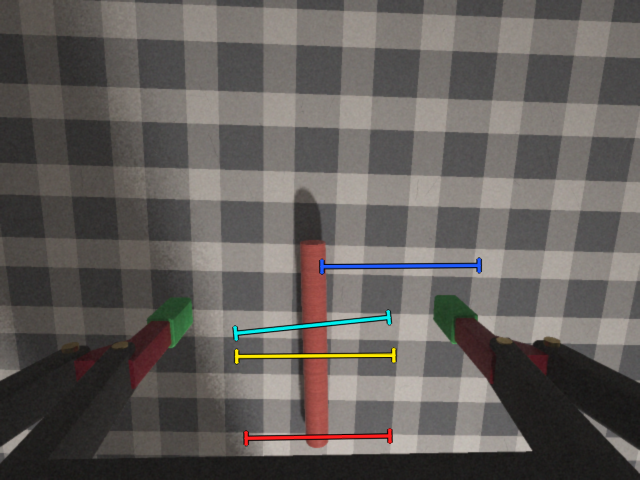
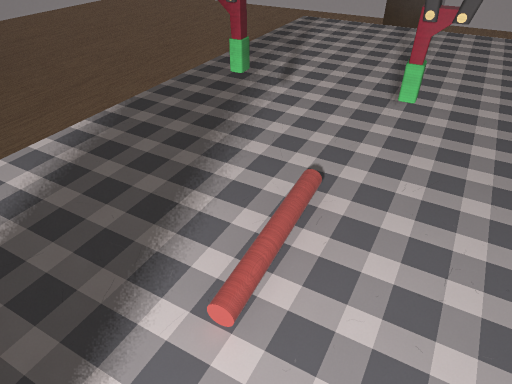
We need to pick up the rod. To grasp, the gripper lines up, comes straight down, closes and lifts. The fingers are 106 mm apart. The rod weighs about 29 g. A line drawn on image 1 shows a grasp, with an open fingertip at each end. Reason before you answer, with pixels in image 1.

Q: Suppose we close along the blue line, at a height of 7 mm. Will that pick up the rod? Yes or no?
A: Open fingertips: [321, 266] and [479, 265]
Way in: a finger hits the rod at [313, 279].
Answer: No
